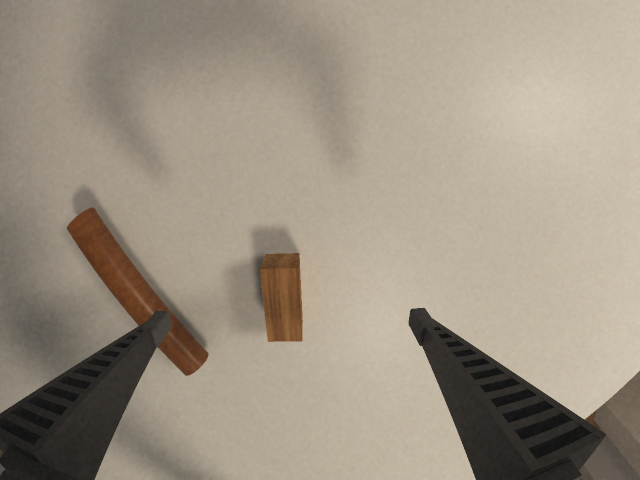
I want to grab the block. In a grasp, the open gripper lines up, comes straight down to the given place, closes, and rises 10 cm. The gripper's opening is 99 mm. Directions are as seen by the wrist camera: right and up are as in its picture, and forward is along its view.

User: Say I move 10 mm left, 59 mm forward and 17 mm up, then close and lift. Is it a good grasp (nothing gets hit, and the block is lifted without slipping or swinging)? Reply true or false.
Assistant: true
